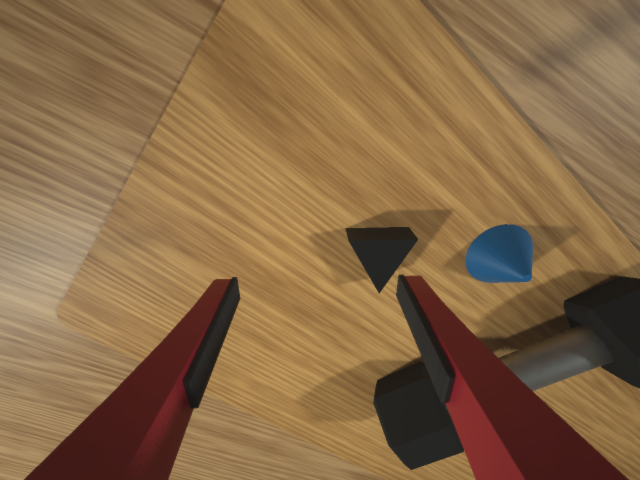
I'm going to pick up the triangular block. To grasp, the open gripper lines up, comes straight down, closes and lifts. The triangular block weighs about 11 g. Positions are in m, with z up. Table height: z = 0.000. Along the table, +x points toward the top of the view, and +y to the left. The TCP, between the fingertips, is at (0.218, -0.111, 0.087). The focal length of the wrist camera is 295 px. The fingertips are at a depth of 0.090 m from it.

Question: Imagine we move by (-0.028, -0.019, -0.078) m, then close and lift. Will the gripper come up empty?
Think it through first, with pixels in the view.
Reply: Open fingertips: (308, 252) and (390, 251)
Their height above the table: 0.009 m
Way in: a finger hits the triangular block at (397, 252).
Answer: Yes.
